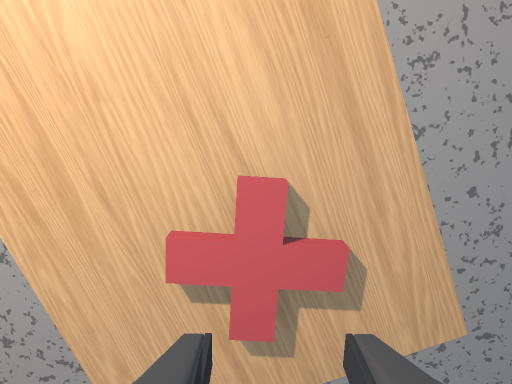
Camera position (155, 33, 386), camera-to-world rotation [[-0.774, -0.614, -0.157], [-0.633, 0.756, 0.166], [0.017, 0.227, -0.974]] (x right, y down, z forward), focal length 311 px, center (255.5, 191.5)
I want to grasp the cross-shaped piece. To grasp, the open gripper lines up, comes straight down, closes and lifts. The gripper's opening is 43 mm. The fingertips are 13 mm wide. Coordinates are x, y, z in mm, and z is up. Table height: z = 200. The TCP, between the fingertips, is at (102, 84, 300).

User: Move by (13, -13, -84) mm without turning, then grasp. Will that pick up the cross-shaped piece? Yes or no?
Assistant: No
